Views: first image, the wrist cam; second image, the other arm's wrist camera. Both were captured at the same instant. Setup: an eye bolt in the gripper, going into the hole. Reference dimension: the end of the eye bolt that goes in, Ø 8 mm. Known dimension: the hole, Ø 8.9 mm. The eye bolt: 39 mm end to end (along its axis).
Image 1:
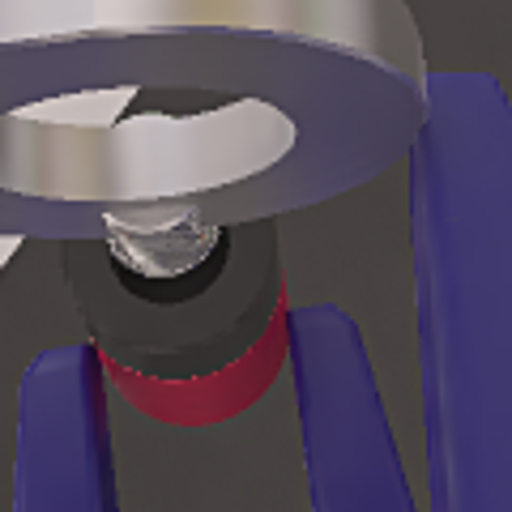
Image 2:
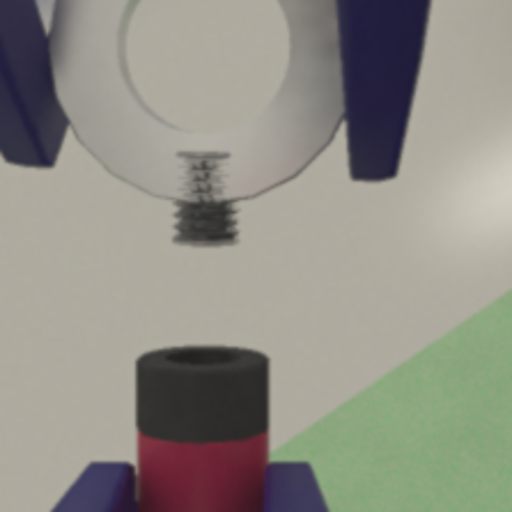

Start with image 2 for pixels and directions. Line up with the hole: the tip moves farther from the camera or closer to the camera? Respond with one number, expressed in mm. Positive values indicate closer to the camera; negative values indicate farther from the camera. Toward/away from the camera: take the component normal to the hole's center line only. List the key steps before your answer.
Image 2: tip at (206, 243), hole at (203, 357)
Image 1: tip at (163, 220), hole at (169, 243)
Let g be the gap along the axis, d the offset away from image 2's camera, and s the offset to the right in image 2
s ≈ 0.4 mm
In image 2 it looks 12.8 mm out along the axis: 0.98 g + 0.19 d = 12.8
In image 1 it looks 1.6 mm out along the axis: 0.3 g + 0.95 d - 0.09 s = 1.6
Solving: g = 13.6 mm, d = -2.6 mm
Final answer: -2.6
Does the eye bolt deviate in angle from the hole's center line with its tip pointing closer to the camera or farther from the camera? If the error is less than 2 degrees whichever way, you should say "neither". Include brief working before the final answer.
If it were straight, the eye bolt would be seen about 84° from end-on
It's seen about 84° from end-on
Its rear end leans 84 - 84 = 0°
Final answer: neither
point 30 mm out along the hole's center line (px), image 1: (124, 99)
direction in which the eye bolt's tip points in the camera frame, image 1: [0.00, 0.49, 0.87]
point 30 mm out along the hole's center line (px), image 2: (202, 97)
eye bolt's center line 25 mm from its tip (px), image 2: (205, 17)
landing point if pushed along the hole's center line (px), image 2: (206, 361)
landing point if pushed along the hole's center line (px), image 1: (181, 277)
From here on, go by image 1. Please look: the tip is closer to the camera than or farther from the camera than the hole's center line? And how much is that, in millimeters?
closer, 2.6 mm
